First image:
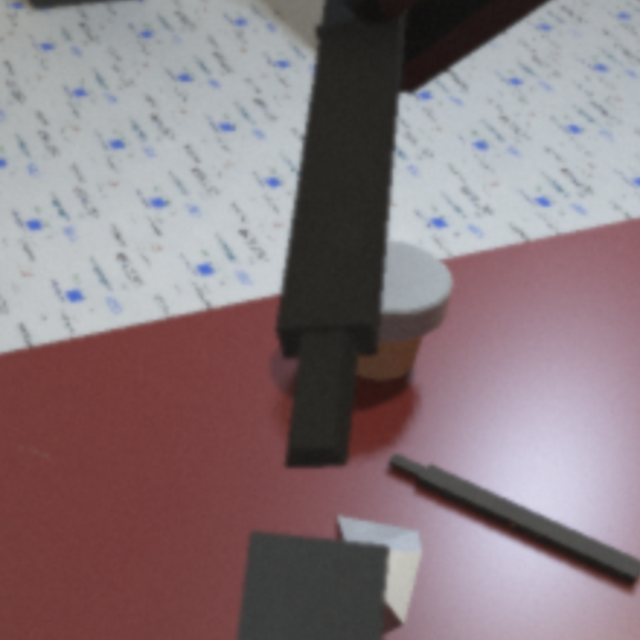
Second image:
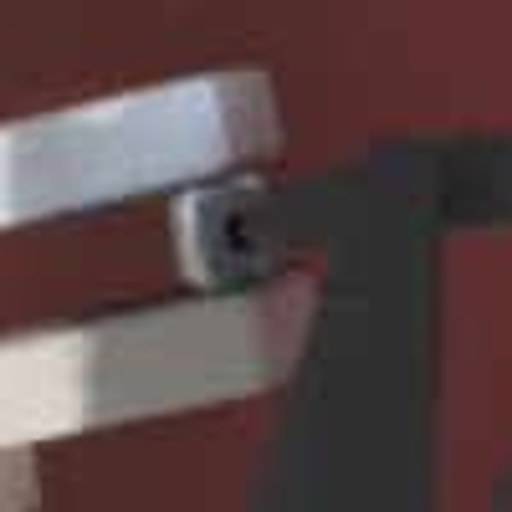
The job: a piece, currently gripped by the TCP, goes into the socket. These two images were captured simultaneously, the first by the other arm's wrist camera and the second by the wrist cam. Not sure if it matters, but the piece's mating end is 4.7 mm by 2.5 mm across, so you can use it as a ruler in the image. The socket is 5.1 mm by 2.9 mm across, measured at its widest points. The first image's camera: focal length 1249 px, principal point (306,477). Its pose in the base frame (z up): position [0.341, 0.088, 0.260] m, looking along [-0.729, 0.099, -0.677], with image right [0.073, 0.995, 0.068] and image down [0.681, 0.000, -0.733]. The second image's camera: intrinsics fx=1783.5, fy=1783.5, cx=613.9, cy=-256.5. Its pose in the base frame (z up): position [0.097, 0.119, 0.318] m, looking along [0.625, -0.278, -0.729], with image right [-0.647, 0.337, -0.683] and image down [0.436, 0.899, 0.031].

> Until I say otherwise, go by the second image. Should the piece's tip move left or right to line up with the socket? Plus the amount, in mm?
0.5 mm left

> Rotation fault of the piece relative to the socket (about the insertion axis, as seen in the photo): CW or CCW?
CW

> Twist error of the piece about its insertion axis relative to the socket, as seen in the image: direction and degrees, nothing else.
clockwise 13°

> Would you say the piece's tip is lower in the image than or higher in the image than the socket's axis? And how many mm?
1.2 mm higher

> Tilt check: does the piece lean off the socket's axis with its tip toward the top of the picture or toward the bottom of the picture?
down

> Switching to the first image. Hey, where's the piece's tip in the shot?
(313,457)

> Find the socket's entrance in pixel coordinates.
(318,553)

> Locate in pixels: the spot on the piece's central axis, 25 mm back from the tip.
(341,219)

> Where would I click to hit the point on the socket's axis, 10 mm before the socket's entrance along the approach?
(332,420)

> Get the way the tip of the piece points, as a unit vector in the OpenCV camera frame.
[-0.10, 0.80, -0.59]

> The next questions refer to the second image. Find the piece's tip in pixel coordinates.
(250,221)

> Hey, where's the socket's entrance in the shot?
(238,231)

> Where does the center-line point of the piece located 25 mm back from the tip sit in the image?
(342,205)

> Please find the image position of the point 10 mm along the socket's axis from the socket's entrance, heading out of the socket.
(248,232)

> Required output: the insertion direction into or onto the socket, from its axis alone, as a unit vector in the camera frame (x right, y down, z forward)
[-0.30, 0.25, 0.92]

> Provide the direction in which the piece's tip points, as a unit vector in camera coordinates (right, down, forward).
[-0.54, 0.28, 0.79]

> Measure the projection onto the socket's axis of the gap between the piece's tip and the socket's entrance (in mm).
7.3

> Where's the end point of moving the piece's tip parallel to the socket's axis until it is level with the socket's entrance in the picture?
(243,221)

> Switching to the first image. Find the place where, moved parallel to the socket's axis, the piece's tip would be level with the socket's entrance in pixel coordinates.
(302,554)
